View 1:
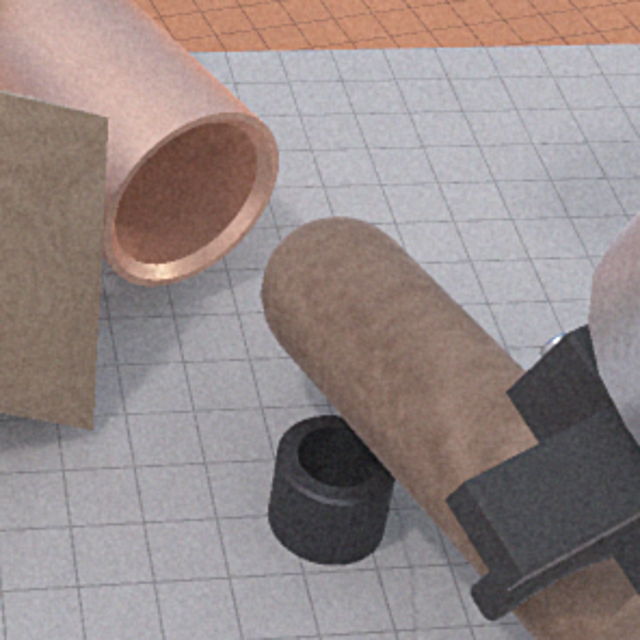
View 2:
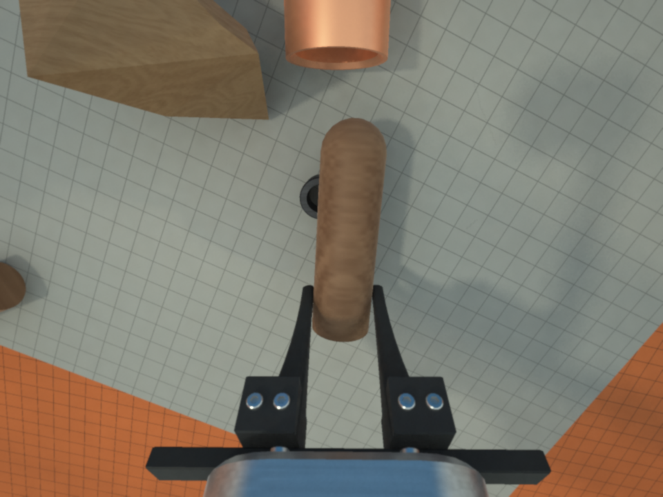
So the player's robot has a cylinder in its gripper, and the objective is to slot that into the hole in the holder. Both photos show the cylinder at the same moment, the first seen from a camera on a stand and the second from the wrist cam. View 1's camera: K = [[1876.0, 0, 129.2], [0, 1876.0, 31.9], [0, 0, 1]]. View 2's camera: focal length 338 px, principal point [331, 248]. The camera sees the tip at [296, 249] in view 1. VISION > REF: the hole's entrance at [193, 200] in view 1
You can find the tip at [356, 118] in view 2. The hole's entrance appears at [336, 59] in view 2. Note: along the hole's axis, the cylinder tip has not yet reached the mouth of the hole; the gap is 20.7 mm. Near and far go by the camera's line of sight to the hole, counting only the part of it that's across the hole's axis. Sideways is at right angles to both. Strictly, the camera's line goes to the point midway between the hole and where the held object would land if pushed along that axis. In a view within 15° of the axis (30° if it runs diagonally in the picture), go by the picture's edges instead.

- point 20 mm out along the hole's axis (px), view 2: [336, 116]

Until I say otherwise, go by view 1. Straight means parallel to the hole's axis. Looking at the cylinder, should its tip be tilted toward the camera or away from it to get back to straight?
toward
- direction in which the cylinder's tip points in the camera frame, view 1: [-0.48, -0.51, 0.71]
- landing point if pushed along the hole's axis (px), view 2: [357, 59]

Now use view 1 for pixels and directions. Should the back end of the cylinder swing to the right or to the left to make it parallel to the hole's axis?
right

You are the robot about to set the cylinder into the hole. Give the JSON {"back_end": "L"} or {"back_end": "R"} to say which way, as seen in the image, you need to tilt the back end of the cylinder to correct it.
{"back_end": "R"}
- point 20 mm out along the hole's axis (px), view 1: [257, 266]
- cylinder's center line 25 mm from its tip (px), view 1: [379, 338]

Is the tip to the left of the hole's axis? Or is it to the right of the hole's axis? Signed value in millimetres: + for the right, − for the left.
7
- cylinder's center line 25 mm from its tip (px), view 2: [351, 183]
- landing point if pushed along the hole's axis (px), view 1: [229, 182]

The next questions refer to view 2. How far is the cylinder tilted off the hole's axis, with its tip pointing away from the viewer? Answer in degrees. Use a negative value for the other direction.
1

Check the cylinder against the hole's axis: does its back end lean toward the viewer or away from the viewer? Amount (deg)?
1° toward

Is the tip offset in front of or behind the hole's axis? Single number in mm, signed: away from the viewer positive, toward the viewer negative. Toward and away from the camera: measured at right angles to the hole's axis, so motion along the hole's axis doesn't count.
-1
